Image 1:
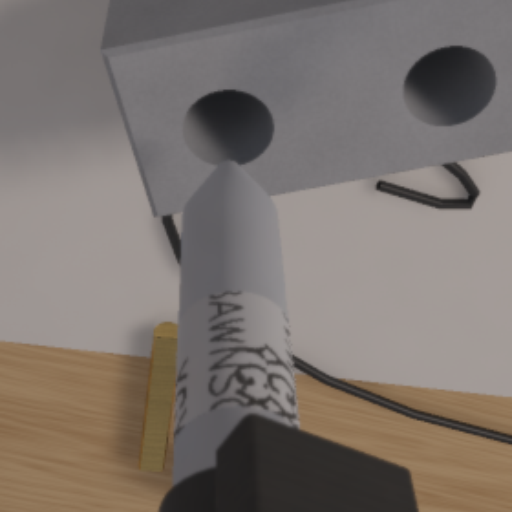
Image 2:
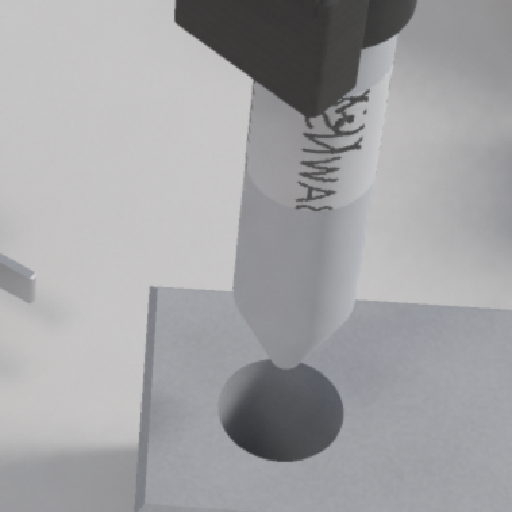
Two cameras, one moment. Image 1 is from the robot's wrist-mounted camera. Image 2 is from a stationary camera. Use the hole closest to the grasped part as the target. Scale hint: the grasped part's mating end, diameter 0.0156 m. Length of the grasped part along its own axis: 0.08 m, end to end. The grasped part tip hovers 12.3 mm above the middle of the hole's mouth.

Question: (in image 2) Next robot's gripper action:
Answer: It's lined up and straight, so guide it straight in.
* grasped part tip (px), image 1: [228, 169]
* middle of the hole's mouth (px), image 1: [228, 129]
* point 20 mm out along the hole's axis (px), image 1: [231, 194]
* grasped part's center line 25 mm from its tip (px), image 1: [231, 264]
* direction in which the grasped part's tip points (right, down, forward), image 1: [-0.03, -0.53, 0.85]
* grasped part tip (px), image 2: [285, 357]
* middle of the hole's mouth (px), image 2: [280, 409]
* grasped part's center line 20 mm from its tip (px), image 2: [297, 261]
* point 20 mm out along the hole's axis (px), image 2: [293, 319]
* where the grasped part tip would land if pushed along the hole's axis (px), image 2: [278, 411]
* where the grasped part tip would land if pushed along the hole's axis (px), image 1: [226, 131]
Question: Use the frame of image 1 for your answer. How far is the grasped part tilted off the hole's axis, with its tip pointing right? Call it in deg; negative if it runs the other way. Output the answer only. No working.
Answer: 0.3
